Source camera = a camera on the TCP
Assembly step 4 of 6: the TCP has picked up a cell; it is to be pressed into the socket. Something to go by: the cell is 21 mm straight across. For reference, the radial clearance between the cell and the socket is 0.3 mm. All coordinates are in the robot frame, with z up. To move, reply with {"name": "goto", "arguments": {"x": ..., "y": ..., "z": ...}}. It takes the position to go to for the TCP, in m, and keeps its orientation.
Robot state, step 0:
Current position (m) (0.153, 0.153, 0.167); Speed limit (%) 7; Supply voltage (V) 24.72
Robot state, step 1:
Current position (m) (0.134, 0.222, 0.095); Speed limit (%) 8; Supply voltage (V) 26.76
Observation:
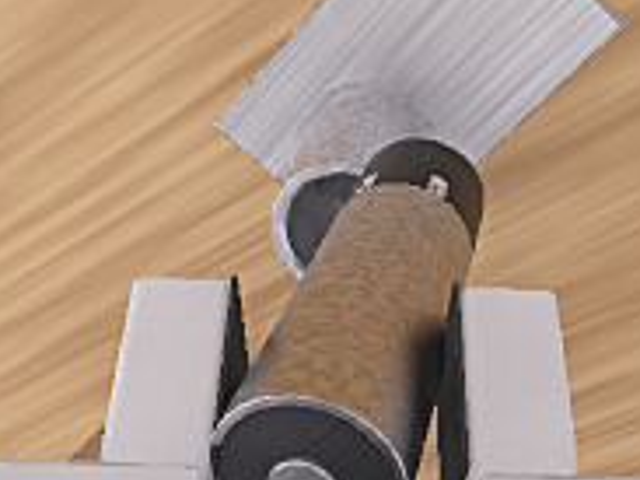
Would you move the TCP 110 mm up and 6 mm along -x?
{"name": "goto", "arguments": {"x": 0.128, "y": 0.222, "z": 0.205}}
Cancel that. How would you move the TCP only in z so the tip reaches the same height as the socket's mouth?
{"name": "goto", "arguments": {"x": 0.134, "y": 0.222, "z": 0.088}}
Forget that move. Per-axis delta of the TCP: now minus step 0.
(-0.019, 0.069, -0.072)
